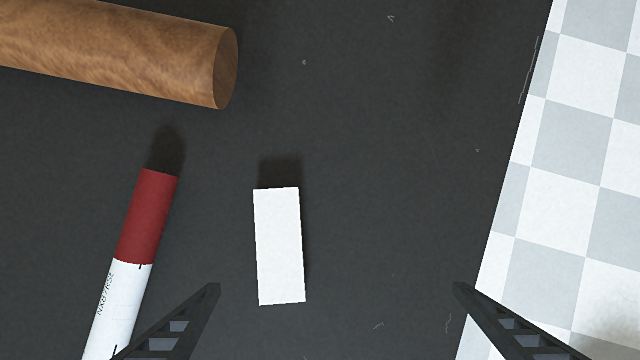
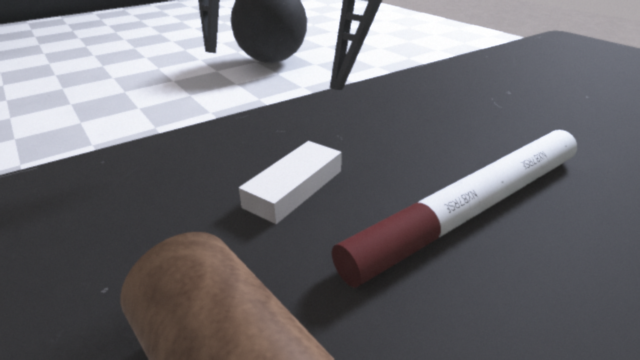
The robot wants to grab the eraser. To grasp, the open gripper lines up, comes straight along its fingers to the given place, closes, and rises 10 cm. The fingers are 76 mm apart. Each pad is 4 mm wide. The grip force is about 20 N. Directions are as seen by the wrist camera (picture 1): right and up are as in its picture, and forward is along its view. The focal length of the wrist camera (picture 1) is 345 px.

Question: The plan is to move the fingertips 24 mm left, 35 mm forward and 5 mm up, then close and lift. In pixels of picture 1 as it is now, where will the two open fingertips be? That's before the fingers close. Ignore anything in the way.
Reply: [187, 249] and [365, 249]

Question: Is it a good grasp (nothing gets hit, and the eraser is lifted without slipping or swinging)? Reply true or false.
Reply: false

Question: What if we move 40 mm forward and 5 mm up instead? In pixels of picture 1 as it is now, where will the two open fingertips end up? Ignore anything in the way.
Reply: [246, 249] and [418, 249]

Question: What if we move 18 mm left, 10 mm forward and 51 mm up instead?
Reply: [177, 135] and [392, 137]

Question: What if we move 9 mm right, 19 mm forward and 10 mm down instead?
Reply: [259, 297] and [457, 297]

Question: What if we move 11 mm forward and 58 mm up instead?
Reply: [229, 114] and [441, 116]

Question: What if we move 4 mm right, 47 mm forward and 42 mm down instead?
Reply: [259, 346] and [423, 344]

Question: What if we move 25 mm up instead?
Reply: [220, 210] and [452, 211]

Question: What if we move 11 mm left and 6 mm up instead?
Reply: [185, 268] and [418, 268]
